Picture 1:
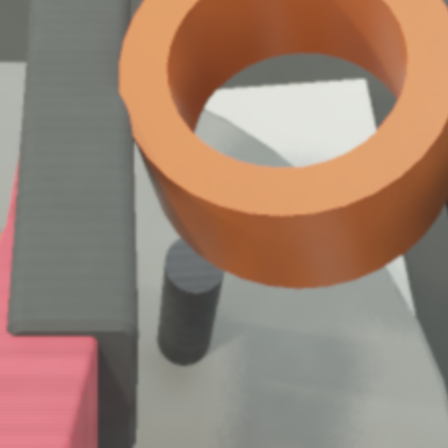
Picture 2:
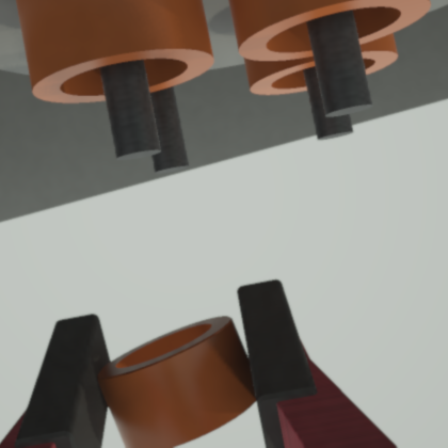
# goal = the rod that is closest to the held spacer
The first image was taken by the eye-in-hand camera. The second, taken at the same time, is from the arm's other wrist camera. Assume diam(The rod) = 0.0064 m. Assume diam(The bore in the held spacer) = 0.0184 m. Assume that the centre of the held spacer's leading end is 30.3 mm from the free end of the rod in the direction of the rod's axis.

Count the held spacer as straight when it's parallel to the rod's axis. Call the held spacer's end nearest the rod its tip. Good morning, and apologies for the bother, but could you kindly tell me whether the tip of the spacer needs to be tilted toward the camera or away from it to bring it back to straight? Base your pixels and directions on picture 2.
Away
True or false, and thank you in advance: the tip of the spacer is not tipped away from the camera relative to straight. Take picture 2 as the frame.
True
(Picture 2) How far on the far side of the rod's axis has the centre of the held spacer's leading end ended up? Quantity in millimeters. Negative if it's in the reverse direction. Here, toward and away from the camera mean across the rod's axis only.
-1
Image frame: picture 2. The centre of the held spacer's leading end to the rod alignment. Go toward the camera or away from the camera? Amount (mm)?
Away, 1 mm
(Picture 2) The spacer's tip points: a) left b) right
a
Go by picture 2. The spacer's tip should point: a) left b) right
b
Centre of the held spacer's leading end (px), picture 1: (300, 145)
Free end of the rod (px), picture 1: (195, 263)
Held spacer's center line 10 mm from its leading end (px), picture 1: (289, 84)
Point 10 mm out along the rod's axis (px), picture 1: (200, 225)
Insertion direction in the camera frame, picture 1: [0.00, 0.55, 0.84]
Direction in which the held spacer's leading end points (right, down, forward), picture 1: [0.20, 0.57, 0.79]
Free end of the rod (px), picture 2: (172, 169)
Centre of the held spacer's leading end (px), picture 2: (164, 345)
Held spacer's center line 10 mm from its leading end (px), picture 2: (185, 397)
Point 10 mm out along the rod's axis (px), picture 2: (182, 224)
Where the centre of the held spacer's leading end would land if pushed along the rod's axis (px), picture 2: (132, 176)
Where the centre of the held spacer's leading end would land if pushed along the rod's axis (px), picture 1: (264, 274)
